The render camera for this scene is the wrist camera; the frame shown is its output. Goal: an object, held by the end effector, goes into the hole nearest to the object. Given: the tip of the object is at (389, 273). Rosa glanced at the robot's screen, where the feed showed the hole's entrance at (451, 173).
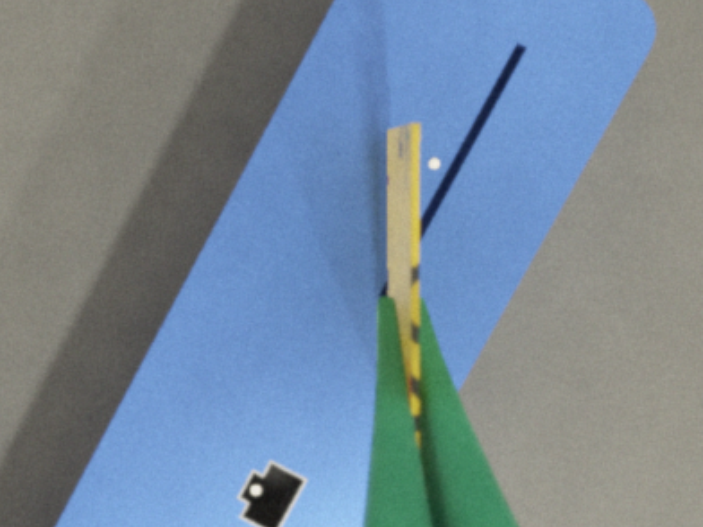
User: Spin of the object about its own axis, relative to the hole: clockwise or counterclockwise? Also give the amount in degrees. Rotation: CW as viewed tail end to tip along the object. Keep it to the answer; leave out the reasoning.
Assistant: 28 degrees counterclockwise

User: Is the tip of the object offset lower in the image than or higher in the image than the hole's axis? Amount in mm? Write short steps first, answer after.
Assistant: Tip at (389, 273), hole at (451, 173)
Gap along the axis ≈ 4.3 mm
Pushed straight in, it lands at (388, 269)
Its miss has a component of 96.6 px toward the bottom of the picture
Scale that way ≈ 5.16 px/mm
Offset = 96.6 / 5.16 = 18.7 mm
Final answer: 18.7 mm lower

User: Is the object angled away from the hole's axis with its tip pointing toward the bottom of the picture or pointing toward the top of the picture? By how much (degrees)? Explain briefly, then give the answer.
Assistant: Tip at (389, 273)
50 mm back along its center line: (400, 320)
If it were straight, that would be at (409, 326)
The difference has a component of 5.6 px toward the top of the picture
At about 7.04 px/mm, that's 5.6 / 7.04 = 0.8 mm
Its tail end leans asin(0.8 / 50) = 1° that way, so its tip points toward the bottom of the picture
Final answer: 1 degree down
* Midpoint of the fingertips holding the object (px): (399, 334)
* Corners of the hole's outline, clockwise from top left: (516, 43), (526, 48), (388, 299), (378, 294)
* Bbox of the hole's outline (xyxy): [378, 43, 526, 299]
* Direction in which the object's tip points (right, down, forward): [0.03, -0.08, 1.00]
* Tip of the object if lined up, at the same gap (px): (454, 174)
